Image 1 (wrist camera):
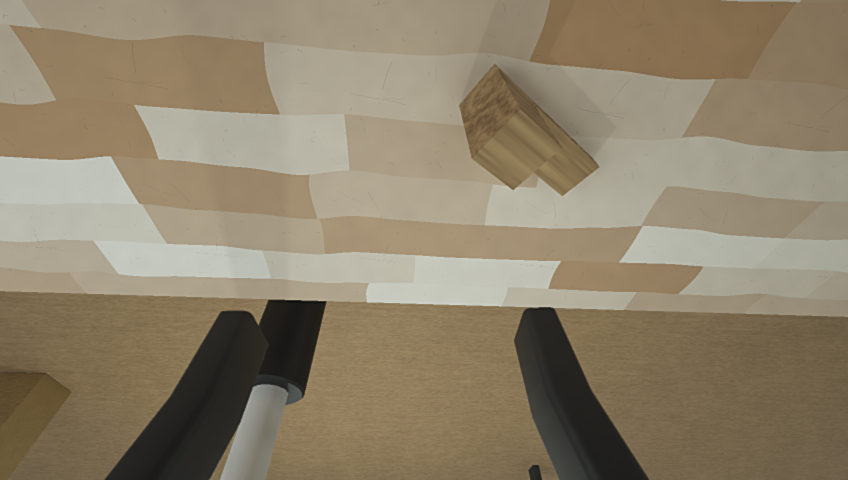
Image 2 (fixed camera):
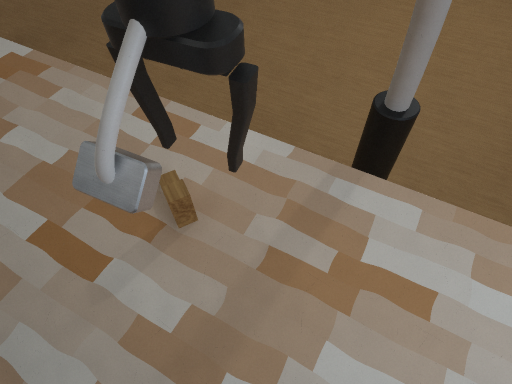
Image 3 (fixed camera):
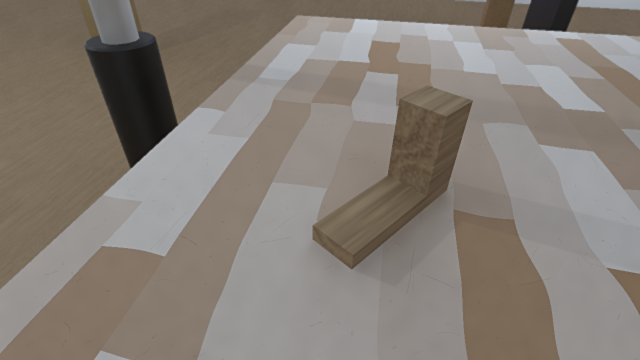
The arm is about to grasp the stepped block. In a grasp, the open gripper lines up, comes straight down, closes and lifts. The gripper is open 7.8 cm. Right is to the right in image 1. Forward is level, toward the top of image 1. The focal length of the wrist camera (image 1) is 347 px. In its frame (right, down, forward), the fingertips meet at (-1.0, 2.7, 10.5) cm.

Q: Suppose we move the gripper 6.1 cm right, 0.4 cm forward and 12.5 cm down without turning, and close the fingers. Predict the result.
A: It's held firmly, and lifts cleanly.

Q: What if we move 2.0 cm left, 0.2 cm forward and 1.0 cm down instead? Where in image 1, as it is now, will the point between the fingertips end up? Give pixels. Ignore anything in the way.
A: (329, 299)

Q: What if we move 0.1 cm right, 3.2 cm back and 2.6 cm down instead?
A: (401, 318)

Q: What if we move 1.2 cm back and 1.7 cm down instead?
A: (395, 305)

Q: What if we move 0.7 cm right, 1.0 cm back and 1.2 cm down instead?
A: (413, 314)

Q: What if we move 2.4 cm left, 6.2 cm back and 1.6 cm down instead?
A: (348, 376)

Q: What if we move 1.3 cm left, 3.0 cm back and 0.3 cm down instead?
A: (360, 367)

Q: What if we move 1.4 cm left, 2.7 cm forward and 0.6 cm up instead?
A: (325, 286)

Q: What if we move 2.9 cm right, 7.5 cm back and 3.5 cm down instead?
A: (457, 351)
